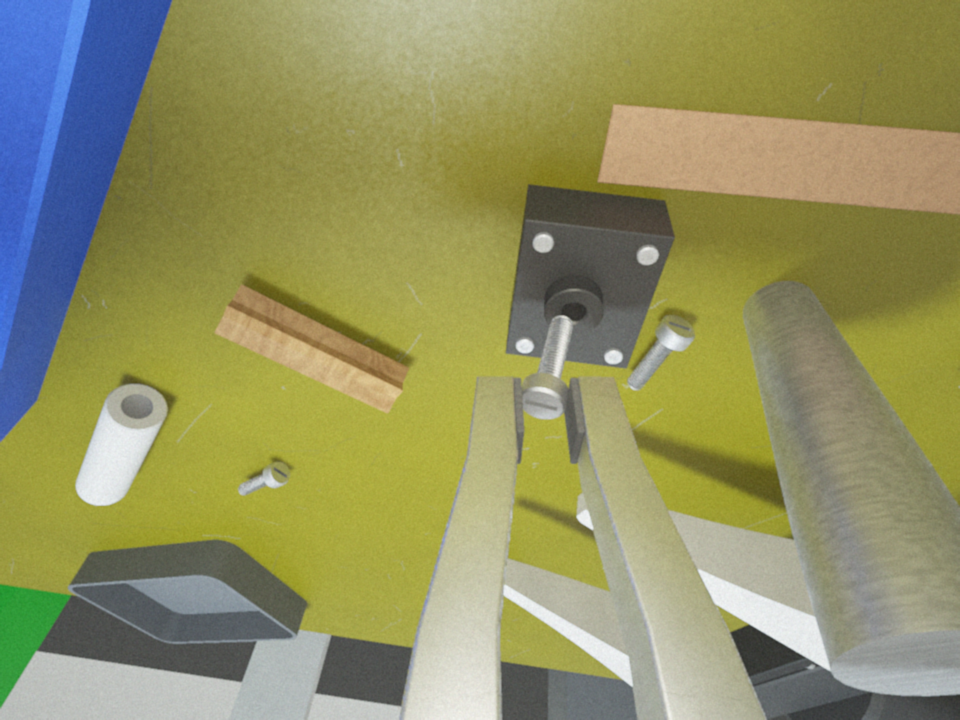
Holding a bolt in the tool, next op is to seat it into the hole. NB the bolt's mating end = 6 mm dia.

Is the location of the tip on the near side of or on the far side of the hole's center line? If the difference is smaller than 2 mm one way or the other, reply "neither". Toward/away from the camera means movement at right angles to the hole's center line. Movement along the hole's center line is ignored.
neither

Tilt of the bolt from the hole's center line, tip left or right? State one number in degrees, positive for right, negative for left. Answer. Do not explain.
10

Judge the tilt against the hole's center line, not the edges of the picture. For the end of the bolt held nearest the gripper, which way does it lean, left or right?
left
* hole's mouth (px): (573, 313)
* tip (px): (562, 323)
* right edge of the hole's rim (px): (586, 313)
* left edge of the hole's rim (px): (561, 313)
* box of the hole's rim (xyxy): [561, 304, 586, 322]
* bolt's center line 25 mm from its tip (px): (544, 392)
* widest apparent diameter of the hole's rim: 25 px
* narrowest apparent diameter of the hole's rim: 19 px
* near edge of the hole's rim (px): (573, 304)
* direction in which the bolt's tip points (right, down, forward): [0.27, -0.71, 0.65]
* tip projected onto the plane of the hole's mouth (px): (562, 315)
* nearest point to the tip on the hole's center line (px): (573, 321)
